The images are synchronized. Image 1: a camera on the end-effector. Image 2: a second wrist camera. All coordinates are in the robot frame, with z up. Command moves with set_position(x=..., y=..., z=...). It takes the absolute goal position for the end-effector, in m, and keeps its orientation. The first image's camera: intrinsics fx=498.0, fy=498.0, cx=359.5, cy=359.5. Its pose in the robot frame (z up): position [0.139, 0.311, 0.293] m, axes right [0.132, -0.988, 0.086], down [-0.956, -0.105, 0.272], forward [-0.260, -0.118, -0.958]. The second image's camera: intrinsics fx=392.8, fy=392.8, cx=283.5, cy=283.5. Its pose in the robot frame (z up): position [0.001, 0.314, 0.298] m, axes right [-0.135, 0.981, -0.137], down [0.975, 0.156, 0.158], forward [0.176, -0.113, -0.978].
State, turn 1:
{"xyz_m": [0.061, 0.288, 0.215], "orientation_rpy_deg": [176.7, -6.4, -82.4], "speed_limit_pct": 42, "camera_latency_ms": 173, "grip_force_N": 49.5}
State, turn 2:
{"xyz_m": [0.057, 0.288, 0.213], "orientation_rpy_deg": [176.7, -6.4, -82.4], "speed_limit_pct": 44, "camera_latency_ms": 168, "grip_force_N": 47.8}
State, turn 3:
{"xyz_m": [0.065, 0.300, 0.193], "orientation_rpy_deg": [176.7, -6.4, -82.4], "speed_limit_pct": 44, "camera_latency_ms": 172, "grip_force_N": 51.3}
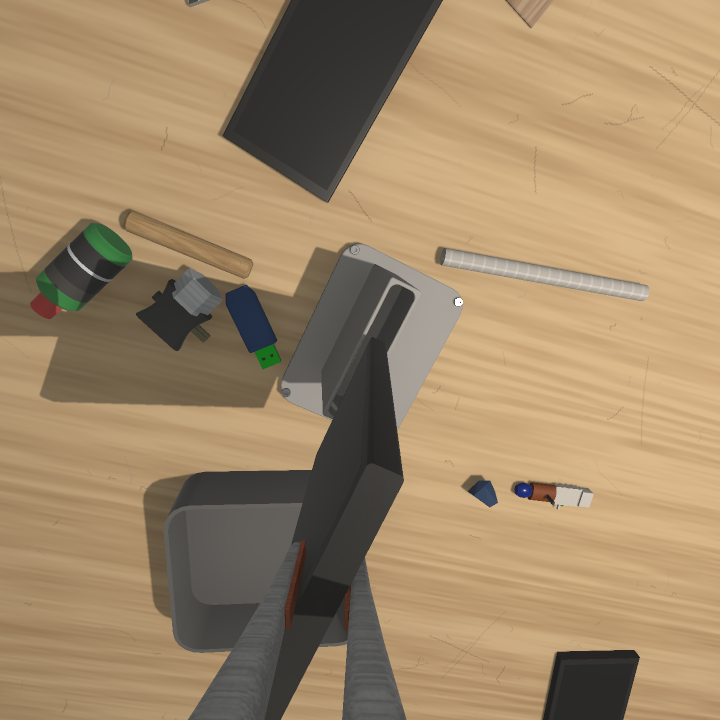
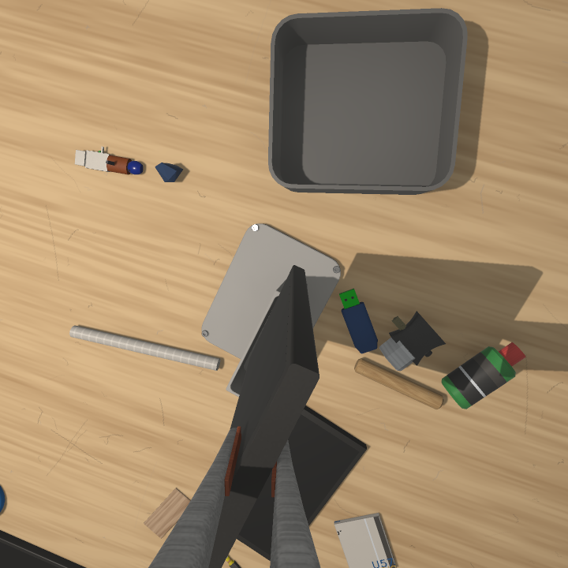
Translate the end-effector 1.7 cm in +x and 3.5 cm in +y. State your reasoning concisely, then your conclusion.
Now at [0.065, 0.300, 0.193]
Move by [0.017, 0.035, 0.000]
x: 0.065 + 0.017 = 0.082
y: 0.300 + 0.035 = 0.335
z: 0.193 + 0.000 = 0.193
Answer: set_position(x=0.082, y=0.335, z=0.193)
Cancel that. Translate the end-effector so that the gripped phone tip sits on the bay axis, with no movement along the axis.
set_position(x=0.087, y=0.293, z=0.193)
